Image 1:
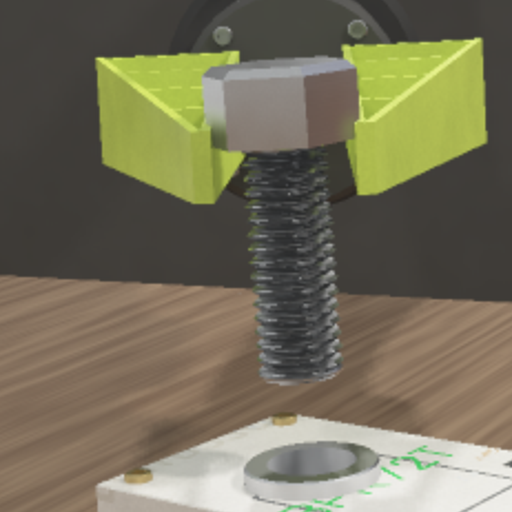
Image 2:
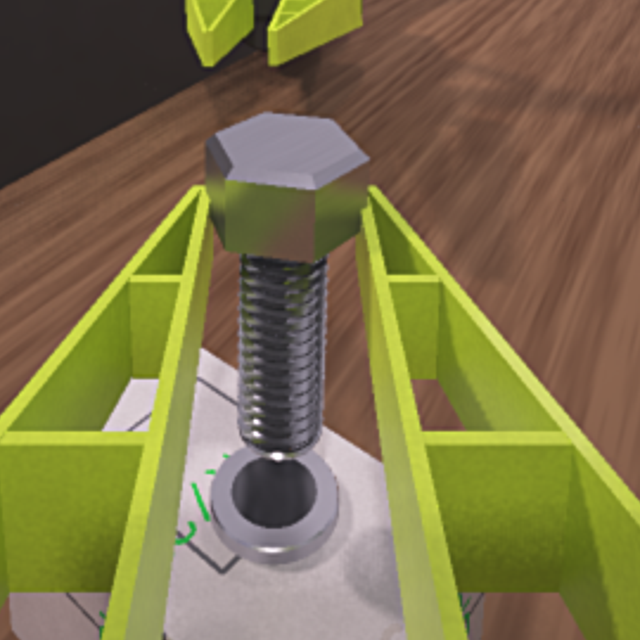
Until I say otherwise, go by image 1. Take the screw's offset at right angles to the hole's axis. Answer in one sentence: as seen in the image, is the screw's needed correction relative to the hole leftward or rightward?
Its needed correction is rightward.
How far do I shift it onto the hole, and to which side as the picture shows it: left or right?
1.0 mm to the right
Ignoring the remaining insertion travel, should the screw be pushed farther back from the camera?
No.
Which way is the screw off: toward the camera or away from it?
Away from the camera, 2.2 mm.
